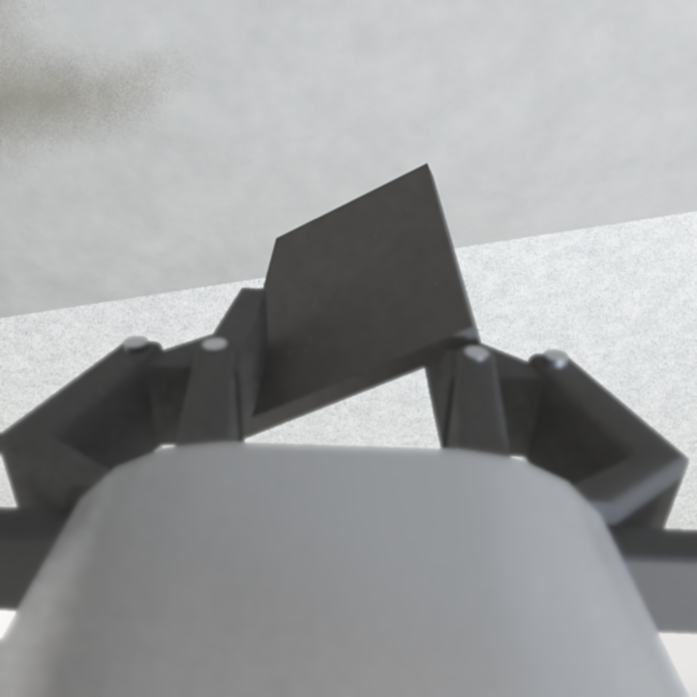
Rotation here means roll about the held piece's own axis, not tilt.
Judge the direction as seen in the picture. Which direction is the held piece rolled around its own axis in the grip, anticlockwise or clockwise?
anticlockwise
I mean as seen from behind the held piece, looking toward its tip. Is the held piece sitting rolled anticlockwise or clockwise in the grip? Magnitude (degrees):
anticlockwise, 29°
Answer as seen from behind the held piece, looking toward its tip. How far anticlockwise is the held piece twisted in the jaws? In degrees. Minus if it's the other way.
29
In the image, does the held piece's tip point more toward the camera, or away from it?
away
